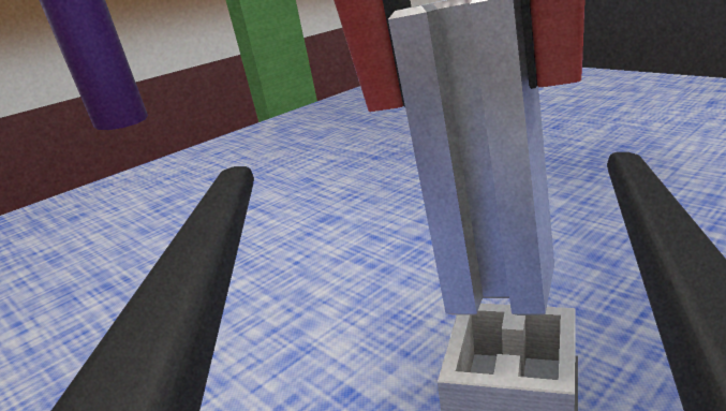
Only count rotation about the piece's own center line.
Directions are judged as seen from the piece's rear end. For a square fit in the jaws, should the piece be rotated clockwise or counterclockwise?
counterclockwise

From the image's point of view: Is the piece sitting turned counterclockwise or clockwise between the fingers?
clockwise

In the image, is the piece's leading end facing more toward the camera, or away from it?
away
